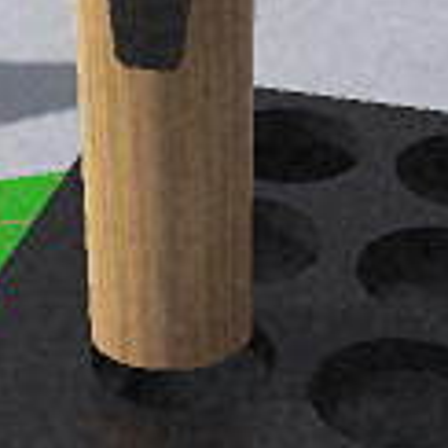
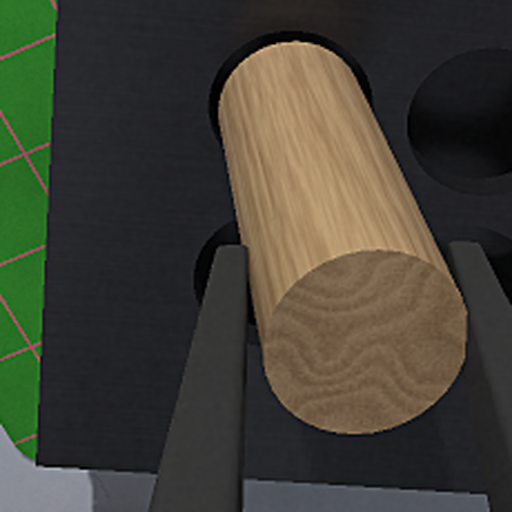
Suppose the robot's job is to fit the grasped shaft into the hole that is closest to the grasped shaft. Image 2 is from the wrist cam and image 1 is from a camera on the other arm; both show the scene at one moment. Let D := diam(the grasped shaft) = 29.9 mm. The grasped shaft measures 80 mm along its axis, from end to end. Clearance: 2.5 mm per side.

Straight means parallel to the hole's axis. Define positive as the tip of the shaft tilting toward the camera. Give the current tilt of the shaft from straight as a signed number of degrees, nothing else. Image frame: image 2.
-2
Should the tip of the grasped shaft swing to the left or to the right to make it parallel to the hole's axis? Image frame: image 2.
Right
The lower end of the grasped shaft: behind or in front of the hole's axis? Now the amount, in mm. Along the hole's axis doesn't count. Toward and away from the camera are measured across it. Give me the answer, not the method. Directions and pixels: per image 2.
In front, 2.1 mm
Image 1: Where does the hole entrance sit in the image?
(183, 355)
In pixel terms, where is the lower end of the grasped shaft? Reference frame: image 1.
(171, 331)
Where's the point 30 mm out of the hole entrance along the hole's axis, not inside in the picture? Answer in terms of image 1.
(182, 217)
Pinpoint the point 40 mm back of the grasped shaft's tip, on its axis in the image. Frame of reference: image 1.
(167, 125)
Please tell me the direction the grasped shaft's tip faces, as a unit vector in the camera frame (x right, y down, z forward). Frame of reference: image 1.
[0.01, 0.83, 0.56]
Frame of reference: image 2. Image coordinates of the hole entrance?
(290, 107)
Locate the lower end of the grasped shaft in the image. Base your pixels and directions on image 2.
(290, 109)
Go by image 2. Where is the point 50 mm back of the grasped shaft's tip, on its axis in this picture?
(331, 234)
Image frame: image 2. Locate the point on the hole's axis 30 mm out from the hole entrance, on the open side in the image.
(293, 179)
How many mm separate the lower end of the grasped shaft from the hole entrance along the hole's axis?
5.3 mm
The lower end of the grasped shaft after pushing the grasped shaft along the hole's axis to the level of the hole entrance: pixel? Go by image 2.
(290, 98)
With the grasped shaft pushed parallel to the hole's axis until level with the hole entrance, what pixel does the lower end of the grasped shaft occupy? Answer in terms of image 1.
(171, 354)
